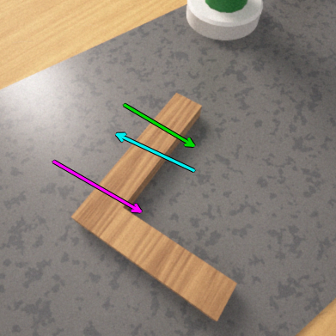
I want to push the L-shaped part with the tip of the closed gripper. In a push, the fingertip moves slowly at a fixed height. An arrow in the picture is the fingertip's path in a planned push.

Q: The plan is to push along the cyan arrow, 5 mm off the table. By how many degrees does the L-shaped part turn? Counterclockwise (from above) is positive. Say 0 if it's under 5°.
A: 34
